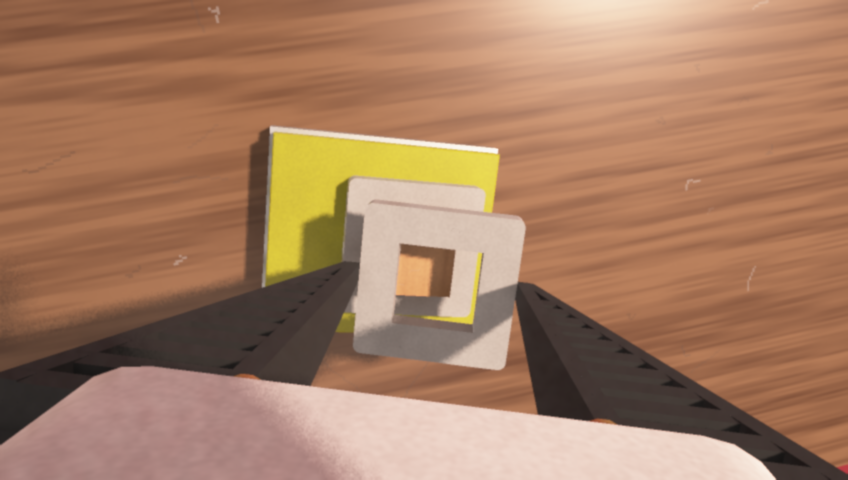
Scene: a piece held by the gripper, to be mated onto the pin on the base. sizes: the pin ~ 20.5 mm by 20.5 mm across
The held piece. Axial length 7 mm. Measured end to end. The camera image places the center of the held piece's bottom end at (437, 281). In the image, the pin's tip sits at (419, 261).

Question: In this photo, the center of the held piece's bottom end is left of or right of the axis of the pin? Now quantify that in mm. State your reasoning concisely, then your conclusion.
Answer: Leading end at (437, 281), pin at (419, 261)
Gap along the axis ≈ 8.9 mm
Pushed straight on, it lands at (431, 272)
Its miss has a component of 12.2 px right
Scale that way ≈ 3.46 px/mm
Offset = 12.2 / 3.46 = 3.5 mm
Answer: right, 3.5 mm

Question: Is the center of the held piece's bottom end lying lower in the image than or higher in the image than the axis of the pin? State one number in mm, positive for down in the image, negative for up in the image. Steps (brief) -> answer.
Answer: Leading end at (437, 281), pin at (419, 261)
Gap along the axis ≈ 8.9 mm
Pushed straight on, it lands at (431, 272)
Its miss has a component of 11.4 px down in the image
Scale that way ≈ 3.37 px/mm
Offset = 11.4 / 3.37 = 3.4 mm
Answer: 3.4

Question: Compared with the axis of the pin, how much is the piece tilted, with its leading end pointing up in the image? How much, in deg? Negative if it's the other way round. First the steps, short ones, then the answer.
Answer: Leading end at (437, 281)
10 mm back along its center line: (436, 292)
If it were straight, that would be at (445, 293)
The difference has a component of 0.8 px up in the image
At about 3.71 px/mm, that's 0.8 / 3.71 = 0.2 mm
Its tail end leans asin(0.2 / 10) = 1° that way, so its leading end points down in the image
Answer: -1

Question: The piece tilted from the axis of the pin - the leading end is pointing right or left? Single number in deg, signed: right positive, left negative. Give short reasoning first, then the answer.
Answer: Leading end at (437, 281)
10 mm back along its center line: (436, 292)
If it were straight, that would be at (445, 293)
The difference has a component of 8.9 px left
At about 3.83 px/mm, that's 8.9 / 3.83 = 2.3 mm
Its tail end leans asin(2.3 / 10) = 13° that way, so its leading end points right
Answer: 13

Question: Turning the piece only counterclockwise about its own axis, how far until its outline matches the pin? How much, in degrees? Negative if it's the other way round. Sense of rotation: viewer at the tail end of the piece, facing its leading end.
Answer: 0

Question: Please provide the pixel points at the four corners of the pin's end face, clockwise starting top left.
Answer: (386, 223), (458, 228), (449, 297), (379, 294)

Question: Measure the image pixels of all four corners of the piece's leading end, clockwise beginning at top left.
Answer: (369, 198), (523, 216), (502, 360), (356, 342)

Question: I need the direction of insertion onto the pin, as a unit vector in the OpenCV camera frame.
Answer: [-0.18, -0.23, 0.96]

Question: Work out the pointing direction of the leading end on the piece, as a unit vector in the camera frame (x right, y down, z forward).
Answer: [0.06, -0.21, 0.98]

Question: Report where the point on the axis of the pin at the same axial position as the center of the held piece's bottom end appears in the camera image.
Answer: (424, 270)

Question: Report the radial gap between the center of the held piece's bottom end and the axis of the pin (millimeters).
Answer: 4.9 mm

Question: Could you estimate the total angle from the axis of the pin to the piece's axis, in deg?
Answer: 13°
